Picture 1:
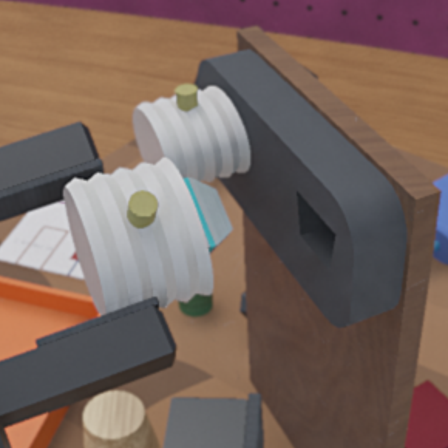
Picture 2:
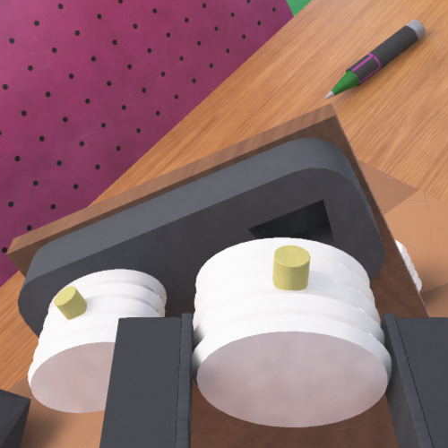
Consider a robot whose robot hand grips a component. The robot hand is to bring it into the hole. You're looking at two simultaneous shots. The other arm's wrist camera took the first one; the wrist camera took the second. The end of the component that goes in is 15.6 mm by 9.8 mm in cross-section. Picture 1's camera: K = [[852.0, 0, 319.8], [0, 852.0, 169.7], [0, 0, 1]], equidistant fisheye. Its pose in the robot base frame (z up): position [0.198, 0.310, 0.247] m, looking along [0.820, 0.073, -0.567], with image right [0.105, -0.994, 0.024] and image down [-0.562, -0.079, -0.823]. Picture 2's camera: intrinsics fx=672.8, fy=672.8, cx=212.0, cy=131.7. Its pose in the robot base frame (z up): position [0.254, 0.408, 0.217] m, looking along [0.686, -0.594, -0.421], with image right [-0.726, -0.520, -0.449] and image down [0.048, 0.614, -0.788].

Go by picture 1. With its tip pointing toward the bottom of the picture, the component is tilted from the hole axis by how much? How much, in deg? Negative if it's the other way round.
2

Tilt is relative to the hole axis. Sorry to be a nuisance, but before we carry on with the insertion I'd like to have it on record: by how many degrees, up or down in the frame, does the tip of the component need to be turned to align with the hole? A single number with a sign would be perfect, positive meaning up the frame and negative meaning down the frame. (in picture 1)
+2°

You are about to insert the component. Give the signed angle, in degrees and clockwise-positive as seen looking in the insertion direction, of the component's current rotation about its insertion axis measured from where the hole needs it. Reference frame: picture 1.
+27°

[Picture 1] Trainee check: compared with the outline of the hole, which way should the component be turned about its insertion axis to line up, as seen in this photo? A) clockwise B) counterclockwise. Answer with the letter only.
B

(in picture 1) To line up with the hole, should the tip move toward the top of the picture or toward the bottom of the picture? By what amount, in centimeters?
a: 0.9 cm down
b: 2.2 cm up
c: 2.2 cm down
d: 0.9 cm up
a

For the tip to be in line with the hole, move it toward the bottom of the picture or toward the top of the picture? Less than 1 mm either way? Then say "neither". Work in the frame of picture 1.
down

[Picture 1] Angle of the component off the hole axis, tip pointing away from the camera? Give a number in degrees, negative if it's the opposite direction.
2

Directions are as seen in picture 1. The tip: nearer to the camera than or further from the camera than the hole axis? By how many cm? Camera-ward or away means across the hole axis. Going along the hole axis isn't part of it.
nearer, 0.8 cm
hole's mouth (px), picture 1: (315, 232)
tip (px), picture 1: (221, 215)
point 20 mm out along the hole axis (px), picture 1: (232, 259)
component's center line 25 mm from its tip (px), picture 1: (105, 246)
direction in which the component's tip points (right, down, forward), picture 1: [0.87, -0.22, 0.43]
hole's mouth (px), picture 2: (295, 233)
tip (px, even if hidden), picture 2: (279, 258)
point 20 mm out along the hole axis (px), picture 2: (305, 296)
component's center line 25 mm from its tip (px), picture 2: (289, 358)
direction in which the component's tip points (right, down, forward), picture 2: [0.03, -0.44, 0.90]
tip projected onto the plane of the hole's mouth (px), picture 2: (272, 193)
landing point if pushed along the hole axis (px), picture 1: (315, 187)

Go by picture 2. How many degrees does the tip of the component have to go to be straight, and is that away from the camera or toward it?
2°, toward the camera

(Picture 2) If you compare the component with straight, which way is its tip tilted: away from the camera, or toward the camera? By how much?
Away from the camera, 2 degrees
